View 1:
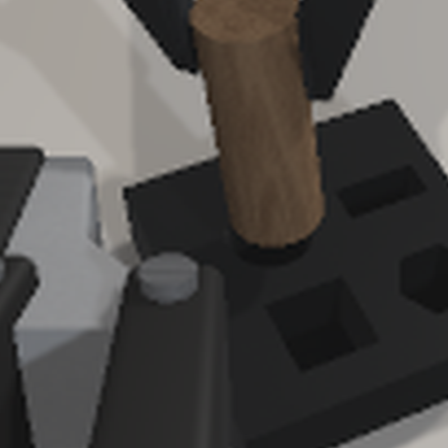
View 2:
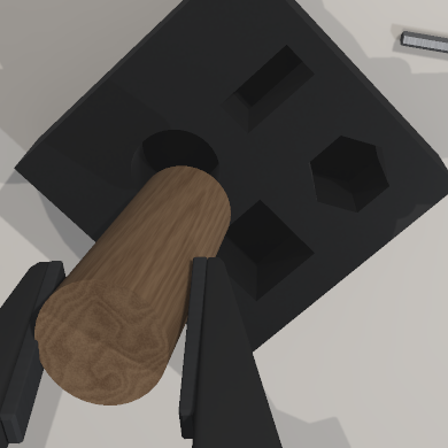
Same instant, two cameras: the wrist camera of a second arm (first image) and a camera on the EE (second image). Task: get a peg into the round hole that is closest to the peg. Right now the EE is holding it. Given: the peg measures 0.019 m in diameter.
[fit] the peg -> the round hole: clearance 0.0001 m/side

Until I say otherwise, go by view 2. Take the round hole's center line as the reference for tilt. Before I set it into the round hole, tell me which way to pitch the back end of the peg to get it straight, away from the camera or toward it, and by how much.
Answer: Away from the camera by 2°
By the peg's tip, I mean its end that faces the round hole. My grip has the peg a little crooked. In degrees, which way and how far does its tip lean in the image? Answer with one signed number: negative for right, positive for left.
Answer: -8°
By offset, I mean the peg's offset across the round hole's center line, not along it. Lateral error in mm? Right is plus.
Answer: 3.7 mm
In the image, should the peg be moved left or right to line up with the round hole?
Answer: Left
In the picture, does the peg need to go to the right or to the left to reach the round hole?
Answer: It needs to go to the left.
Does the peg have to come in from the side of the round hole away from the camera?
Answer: Yes
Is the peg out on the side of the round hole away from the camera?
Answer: Yes
